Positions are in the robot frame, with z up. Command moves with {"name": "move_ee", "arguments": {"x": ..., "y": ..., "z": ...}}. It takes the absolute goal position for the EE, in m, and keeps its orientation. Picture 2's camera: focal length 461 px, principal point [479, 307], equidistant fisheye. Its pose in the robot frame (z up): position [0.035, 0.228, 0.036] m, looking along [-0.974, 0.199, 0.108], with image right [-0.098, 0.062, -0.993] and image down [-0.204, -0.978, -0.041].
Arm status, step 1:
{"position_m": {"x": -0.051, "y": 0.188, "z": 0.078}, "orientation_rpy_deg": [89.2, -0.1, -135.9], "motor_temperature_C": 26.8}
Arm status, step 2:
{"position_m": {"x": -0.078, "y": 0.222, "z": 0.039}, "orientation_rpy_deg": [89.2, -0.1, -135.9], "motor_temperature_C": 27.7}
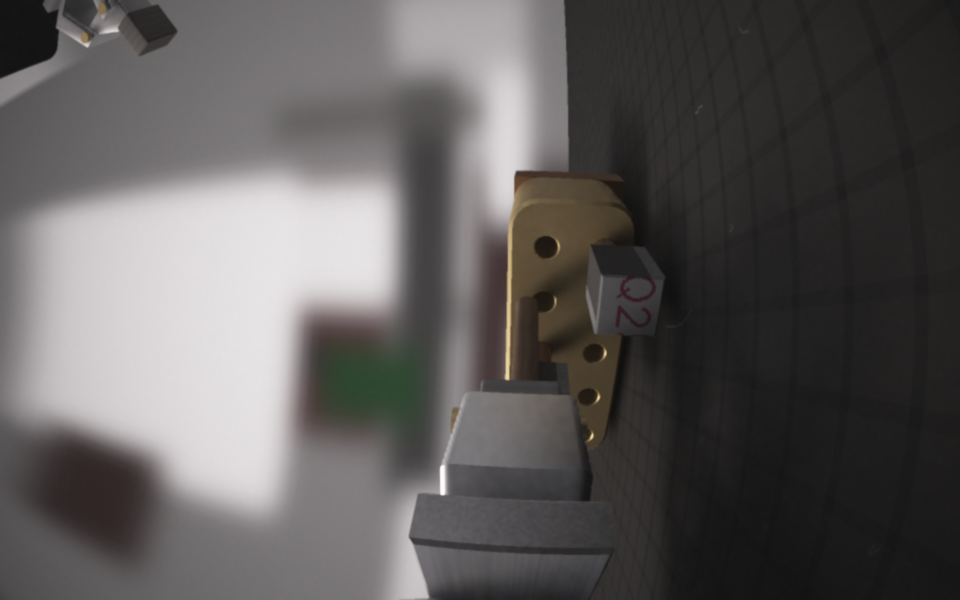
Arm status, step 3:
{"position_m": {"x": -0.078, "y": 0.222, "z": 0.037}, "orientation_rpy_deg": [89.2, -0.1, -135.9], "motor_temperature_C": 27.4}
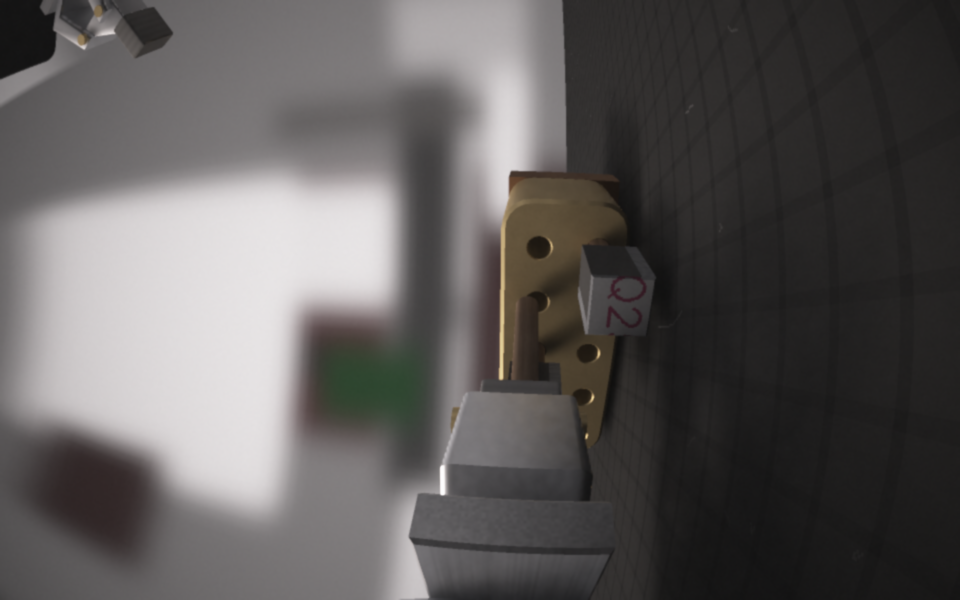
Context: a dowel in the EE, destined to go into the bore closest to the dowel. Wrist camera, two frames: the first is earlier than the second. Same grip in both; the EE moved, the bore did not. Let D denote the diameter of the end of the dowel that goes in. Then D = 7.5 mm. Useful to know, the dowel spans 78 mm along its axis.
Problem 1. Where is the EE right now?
{"x": -0.078, "y": 0.222, "z": 0.037}

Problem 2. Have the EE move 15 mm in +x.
{"name": "move_ee", "arguments": {"x": -0.063, "y": 0.222, "z": 0.037}}
